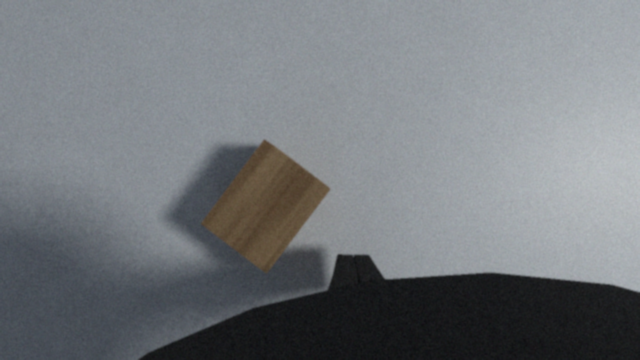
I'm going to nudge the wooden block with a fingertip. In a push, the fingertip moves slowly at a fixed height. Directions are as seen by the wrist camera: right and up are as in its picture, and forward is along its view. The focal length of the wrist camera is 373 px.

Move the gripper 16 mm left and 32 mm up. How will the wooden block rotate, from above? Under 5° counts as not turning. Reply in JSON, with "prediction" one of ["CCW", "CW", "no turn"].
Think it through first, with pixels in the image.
The push goes from (352, 277) to (307, 185).
In the image, it goes mostly up.
The center of mass is at (270, 204).
The push's line passes right of the center of mass.
Pushing up, right of the center of mass, turns it counterclockwise.
Answer: {"prediction": "CCW"}
